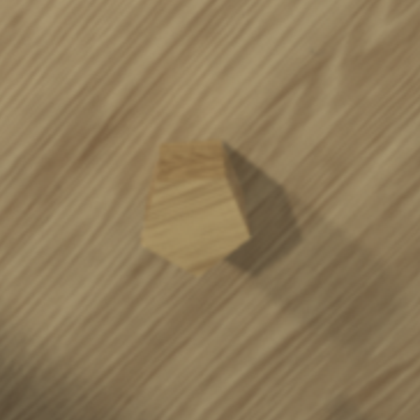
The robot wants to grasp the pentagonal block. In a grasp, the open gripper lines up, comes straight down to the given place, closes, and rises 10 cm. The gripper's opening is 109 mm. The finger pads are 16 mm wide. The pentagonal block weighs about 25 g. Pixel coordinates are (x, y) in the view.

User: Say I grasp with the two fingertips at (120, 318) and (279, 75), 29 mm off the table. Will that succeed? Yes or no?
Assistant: Yes
